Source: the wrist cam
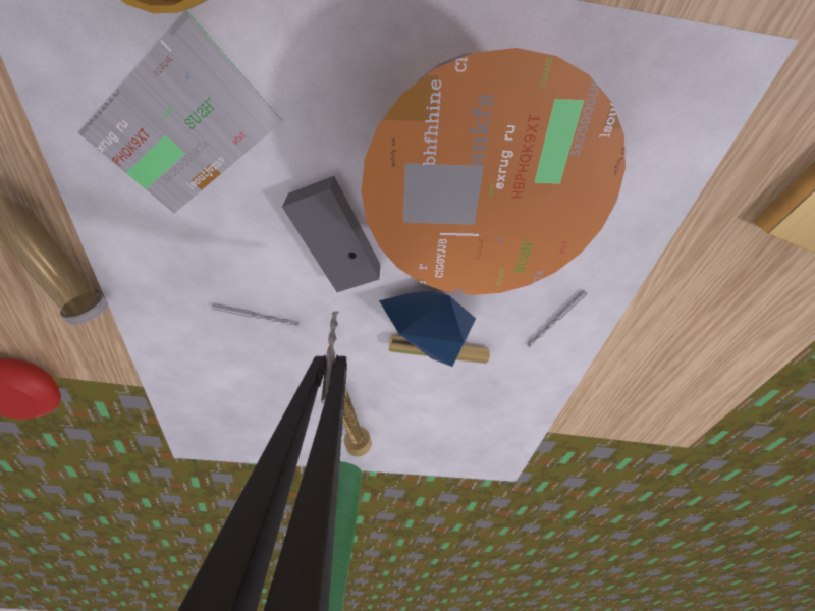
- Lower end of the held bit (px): (335, 312)
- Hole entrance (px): (352, 255)
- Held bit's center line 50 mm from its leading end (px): (327, 389)
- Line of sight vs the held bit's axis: 40°
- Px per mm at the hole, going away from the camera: 1.5
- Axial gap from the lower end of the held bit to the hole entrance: 38.8 mm
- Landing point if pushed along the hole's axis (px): (343, 267)
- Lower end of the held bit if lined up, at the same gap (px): (344, 300)

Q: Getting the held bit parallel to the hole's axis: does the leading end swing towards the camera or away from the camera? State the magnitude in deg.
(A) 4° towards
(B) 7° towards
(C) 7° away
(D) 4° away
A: A

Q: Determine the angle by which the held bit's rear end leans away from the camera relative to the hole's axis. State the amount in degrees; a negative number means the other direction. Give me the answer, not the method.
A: -4

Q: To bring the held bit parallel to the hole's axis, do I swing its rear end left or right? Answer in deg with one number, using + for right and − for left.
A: -3

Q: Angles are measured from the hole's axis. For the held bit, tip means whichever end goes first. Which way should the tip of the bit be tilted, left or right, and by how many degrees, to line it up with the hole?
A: Right, 3 degrees

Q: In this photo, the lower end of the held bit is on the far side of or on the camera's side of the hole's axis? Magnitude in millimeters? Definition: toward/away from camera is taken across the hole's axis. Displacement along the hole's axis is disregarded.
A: Far side, 9.0 mm

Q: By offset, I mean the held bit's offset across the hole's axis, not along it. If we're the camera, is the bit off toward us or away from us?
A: away from us

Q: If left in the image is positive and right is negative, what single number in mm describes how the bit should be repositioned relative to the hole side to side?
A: -3.3 mm

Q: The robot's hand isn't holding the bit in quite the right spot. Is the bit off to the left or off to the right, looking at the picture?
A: It's off to the left.
